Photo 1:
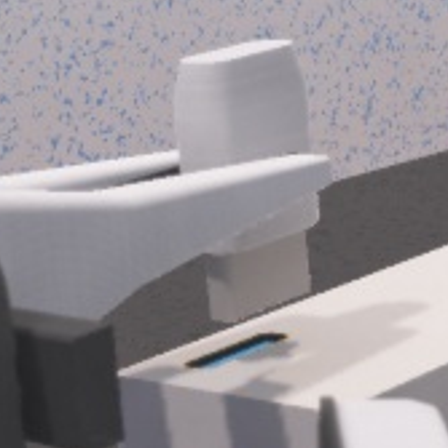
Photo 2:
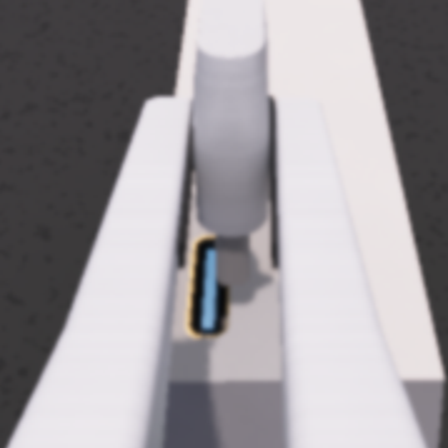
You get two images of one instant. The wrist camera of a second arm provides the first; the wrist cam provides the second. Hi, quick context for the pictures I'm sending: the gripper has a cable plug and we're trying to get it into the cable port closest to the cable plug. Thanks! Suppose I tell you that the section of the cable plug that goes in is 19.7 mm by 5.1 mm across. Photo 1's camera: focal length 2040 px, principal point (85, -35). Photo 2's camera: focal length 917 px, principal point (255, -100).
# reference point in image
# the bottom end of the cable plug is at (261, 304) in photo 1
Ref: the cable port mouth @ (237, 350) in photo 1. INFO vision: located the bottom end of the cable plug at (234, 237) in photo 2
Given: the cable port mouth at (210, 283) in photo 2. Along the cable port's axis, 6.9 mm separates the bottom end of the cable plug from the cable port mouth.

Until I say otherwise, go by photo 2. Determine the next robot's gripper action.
Move the cable plug 4.0 mm left and 2.0 mm to the near side. Then guide it straight in.

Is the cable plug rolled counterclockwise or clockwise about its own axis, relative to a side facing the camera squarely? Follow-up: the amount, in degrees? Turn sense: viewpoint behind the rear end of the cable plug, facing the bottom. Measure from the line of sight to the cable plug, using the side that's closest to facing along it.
Clockwise, 2°
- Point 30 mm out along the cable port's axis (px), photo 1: (217, 156)
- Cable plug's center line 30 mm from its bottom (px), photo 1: (242, 109)
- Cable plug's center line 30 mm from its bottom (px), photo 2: (232, 71)
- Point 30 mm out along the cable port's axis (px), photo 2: (203, 120)
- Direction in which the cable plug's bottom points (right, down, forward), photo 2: [0.00, 0.93, 0.38]
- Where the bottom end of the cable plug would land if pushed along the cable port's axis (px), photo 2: (235, 272)
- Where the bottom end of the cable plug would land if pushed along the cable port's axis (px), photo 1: (266, 349)
